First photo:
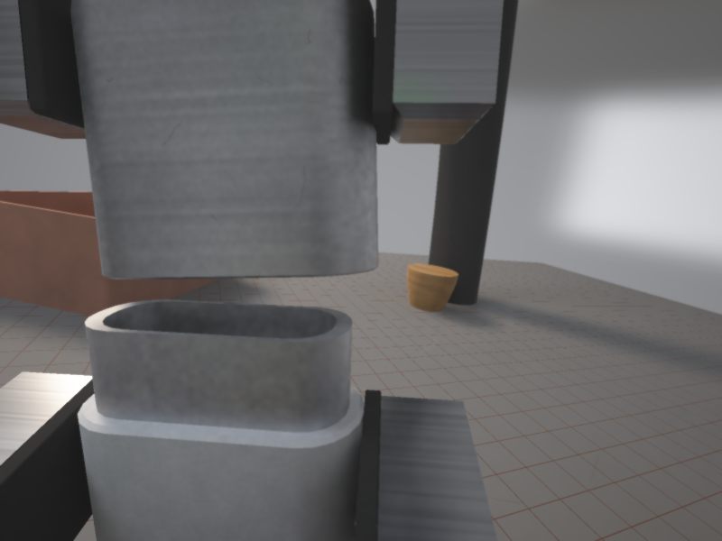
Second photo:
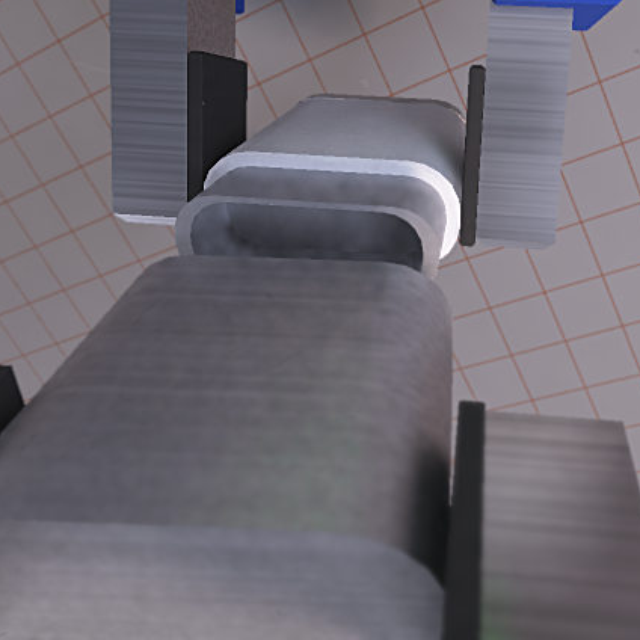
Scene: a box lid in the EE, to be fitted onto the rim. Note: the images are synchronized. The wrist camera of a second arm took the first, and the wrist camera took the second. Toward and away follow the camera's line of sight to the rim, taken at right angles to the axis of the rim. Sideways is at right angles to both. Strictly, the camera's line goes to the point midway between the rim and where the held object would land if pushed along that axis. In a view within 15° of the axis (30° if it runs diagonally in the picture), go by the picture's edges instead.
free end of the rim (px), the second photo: (305,248)
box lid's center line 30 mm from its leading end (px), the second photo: (200,551)
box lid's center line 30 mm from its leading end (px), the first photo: (232,60)

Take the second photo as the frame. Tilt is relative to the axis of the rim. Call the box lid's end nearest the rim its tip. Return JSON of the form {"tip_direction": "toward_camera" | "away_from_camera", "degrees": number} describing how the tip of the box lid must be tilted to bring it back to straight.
{"tip_direction": "away_from_camera", "degrees": 2}

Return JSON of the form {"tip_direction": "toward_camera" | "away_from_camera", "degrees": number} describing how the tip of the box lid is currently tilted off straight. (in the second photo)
{"tip_direction": "toward_camera", "degrees": 2}
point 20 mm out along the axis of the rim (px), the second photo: (245,338)
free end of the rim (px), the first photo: (223,317)

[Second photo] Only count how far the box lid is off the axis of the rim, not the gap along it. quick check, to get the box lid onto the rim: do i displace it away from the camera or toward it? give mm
toward the camera, 7 mm

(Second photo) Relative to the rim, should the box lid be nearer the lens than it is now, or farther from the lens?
Nearer
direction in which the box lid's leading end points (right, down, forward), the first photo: [0.02, 0.99, 0.13]
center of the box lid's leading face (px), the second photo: (293,321)

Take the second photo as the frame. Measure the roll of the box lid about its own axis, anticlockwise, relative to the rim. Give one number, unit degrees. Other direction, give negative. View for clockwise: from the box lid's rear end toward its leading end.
0
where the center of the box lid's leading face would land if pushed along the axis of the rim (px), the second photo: (305,299)
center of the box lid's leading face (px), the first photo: (246,269)
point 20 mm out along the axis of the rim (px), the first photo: (215,164)

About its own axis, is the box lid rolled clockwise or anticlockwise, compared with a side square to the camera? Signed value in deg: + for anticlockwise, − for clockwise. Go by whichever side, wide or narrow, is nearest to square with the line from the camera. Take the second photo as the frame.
+22

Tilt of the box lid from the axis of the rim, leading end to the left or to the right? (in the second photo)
left

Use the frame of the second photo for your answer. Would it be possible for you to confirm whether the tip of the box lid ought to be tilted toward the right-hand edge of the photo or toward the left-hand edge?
It ought to be tilted toward the right-hand edge.
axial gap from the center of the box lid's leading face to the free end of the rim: 5 mm
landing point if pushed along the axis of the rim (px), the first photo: (247,301)

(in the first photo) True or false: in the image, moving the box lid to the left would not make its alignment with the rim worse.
True

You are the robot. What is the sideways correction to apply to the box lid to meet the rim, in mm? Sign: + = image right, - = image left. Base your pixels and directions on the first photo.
-3 mm
